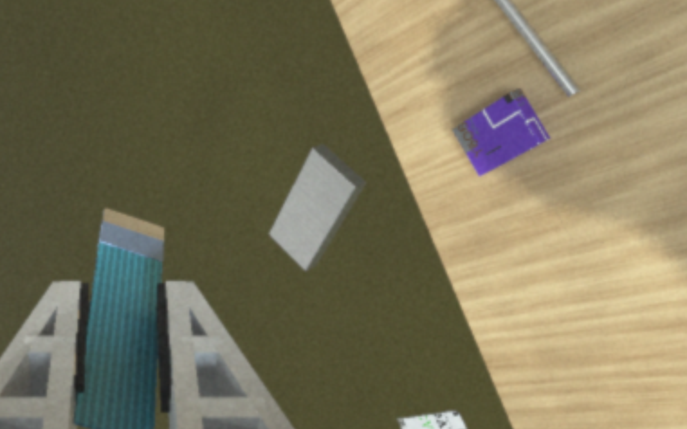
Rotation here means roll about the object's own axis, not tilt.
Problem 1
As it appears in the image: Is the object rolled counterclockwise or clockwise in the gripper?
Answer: Clockwise
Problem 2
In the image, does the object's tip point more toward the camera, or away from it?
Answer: Away
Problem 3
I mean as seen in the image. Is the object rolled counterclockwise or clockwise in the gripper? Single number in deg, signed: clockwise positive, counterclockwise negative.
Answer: 20
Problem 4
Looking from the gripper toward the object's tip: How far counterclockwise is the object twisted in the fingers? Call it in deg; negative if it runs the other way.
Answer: -20
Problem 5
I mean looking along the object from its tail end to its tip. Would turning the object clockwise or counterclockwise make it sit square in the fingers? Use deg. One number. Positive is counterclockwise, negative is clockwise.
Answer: 20
